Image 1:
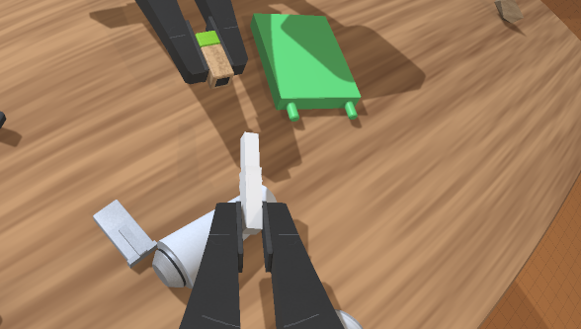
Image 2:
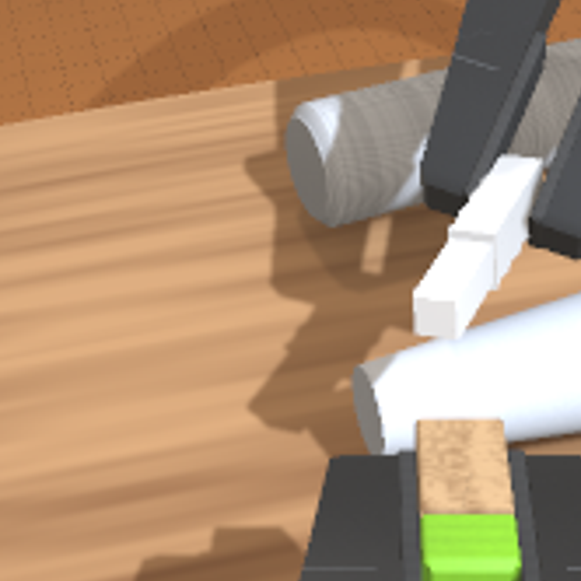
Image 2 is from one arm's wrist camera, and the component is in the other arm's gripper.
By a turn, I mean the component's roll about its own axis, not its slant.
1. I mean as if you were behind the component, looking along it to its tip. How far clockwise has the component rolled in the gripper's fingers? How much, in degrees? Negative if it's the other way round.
+15

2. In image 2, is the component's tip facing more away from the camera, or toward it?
Toward
